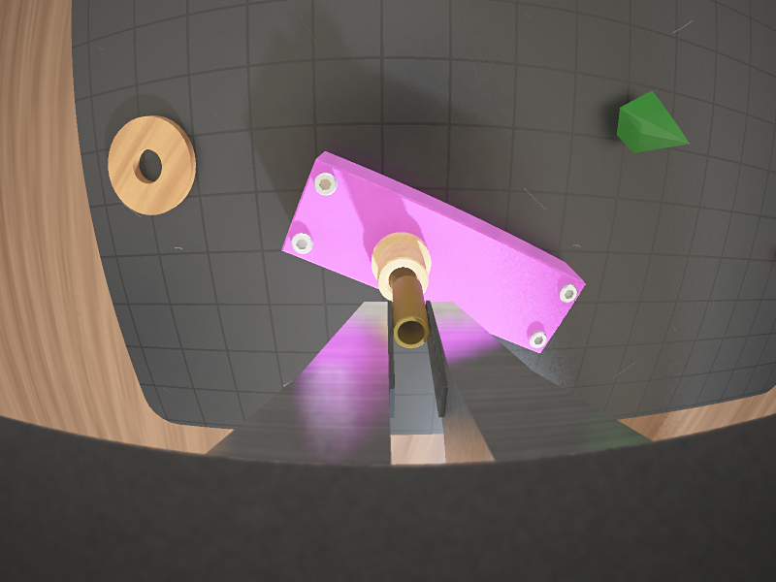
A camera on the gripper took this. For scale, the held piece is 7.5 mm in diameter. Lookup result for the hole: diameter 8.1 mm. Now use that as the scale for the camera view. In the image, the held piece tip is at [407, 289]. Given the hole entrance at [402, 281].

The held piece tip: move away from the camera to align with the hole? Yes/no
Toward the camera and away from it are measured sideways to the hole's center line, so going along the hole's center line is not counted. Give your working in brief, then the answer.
Tip at [407, 289], hole at [402, 281]
Gap along the axis ≈ 11.5 mm
Pushed straight in, it lands at [405, 271]
Its miss has a component of 9.6 px toward the camera
Scale that way ≈ 3.35 px/mm
Offset = 9.6 / 3.35 = 2.9 mm
Final answer: yes
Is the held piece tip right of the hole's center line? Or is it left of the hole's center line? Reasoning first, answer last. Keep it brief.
Tip at [407, 289], hole at [402, 281]
Gap along the axis ≈ 11.5 mm
Pushed straight in, it lands at [405, 271]
Its miss has a component of 3.3 px right
Scale that way ≈ 3.66 px/mm
Offset = 3.3 / 3.66 = 0.9 mm
Final answer: right
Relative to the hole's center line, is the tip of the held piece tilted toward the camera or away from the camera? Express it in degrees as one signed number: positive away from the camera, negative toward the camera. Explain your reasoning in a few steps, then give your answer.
If it were straight, the held piece would be seen about 26° from end-on
It's seen about 24° from end-on
Its back end leans 26 - 24 = 2° toward the camera, so its tip points away from the camera
Final answer: 2
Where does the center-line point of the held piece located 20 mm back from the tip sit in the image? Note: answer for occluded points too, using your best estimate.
[410, 329]
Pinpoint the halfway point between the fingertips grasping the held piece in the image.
[408, 313]
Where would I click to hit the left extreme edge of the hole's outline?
[388, 283]
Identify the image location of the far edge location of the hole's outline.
[404, 294]
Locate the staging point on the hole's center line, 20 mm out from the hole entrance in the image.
[406, 317]
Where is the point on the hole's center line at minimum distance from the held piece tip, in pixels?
[404, 300]
